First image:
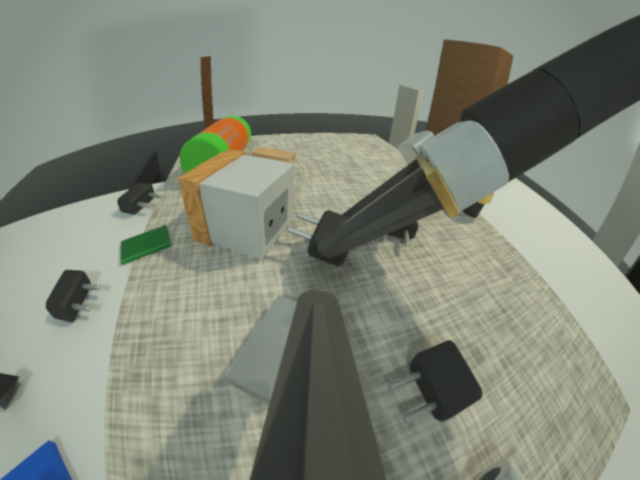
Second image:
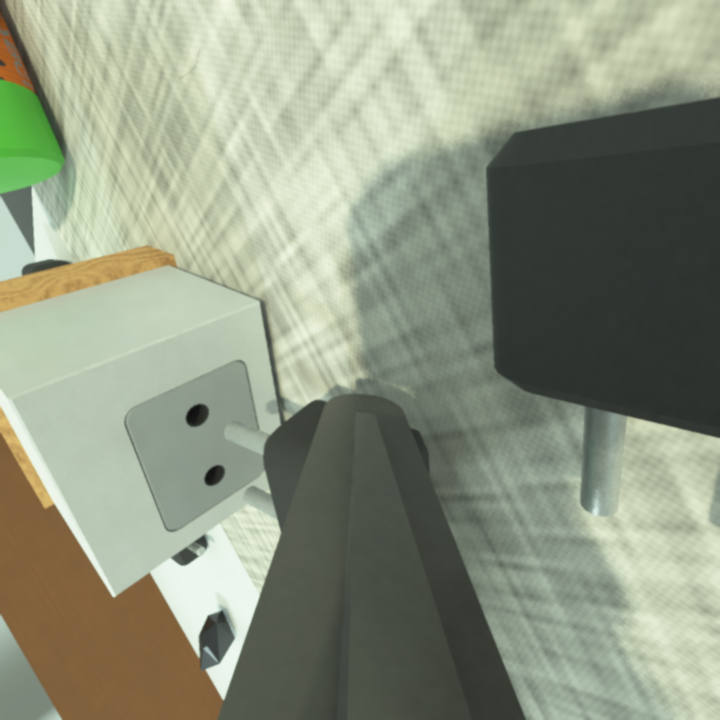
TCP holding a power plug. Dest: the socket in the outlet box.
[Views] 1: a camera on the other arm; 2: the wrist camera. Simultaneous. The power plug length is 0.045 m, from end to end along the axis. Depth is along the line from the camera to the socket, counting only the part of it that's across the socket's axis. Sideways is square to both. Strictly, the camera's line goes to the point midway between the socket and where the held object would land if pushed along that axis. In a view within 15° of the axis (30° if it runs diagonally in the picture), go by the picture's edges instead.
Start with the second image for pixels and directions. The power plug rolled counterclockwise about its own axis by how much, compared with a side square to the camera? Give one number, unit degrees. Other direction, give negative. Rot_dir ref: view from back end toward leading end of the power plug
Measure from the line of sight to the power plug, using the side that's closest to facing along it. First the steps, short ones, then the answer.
Across its leading end, its midline runs from x=233, y=468 to x=246, y=457
Square to the camera, that would run from x=235, y=471 to x=244, y=454
So it's rolled about 35° clockwise
Answer: -35

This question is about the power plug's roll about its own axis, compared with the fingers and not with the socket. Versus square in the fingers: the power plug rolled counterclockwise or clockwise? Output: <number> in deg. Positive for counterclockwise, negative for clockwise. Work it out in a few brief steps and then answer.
Across its leading end, its midline runs from x=233, y=468 to x=246, y=457
Square in the fingers, that would run from x=232, y=467 to x=247, y=459
So it's rolled about 12° counterclockwise
Answer: +12

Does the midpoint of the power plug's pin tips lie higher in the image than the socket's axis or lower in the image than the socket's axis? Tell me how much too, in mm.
1.9 mm higher

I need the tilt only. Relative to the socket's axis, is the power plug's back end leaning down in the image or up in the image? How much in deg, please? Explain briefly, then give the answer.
Leading end at x=240, y=463
10 mm back along its center line: x=271, y=477
If it were straight, that would be at x=266, y=484
The difference has a component of 8.1 px up in the image
At about 4.86 px/mm, that's 8.1 / 4.86 = 1.7 mm
Its back end leans asin(1.7 / 10) = 10° that way, so its leading end points down in the image
Answer: 10 deg up

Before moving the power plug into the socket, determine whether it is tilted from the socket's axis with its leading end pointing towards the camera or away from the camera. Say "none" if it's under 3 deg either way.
none

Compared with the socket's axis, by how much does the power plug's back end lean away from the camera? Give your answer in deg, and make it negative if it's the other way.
+1
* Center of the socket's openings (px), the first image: x=277, y=216
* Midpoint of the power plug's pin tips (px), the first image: x=292, y=221
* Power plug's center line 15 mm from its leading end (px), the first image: x=311, y=228
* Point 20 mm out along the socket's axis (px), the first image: x=301, y=222
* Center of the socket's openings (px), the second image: x=206, y=446
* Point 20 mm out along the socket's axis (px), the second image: x=254, y=486
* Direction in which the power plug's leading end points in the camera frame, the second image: [-0.82, -0.20, 0.53]
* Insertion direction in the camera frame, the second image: [-0.72, -0.32, 0.61]
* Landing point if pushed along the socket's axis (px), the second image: x=211, y=440
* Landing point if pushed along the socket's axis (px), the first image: x=277, y=217

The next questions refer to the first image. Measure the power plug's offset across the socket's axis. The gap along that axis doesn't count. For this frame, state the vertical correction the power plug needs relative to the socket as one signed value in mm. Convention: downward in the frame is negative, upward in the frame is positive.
+0.8 mm
